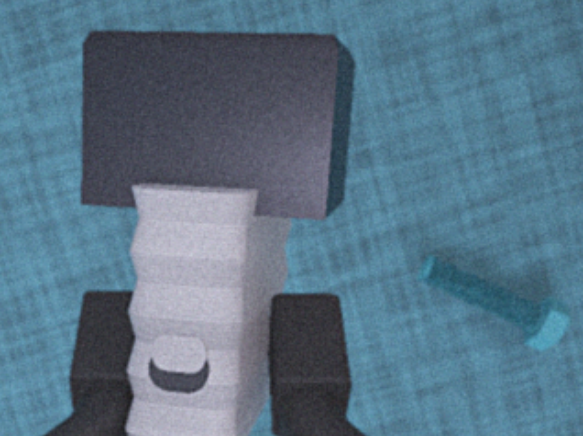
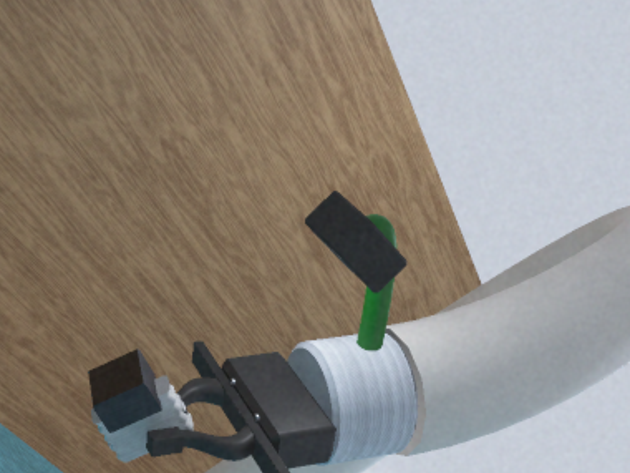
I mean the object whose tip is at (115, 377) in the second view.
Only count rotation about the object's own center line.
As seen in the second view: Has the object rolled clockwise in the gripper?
yes

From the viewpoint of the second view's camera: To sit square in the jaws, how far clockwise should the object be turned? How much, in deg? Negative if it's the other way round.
-12

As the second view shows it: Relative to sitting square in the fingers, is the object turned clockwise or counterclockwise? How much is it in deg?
12° clockwise
